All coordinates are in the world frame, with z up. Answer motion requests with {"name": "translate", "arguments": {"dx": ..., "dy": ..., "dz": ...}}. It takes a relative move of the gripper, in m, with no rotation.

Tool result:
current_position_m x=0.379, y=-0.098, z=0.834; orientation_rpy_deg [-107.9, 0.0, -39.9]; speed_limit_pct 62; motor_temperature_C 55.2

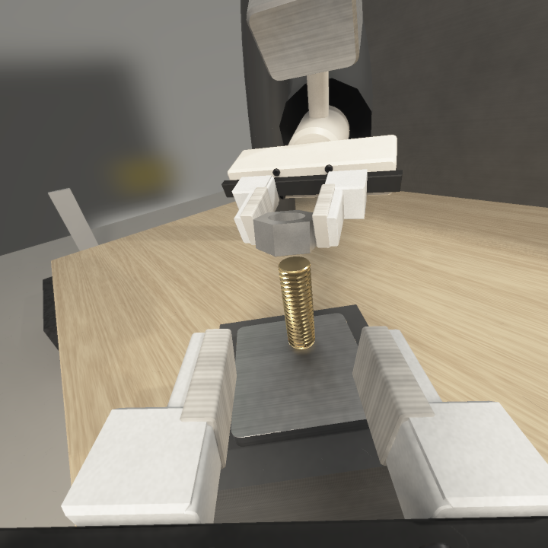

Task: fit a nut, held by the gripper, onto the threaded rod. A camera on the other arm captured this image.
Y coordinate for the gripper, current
-0.098
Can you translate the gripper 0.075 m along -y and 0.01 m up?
{"name": "translate", "arguments": {"dx": 0.000, "dy": -0.075, "dz": 0.010}}
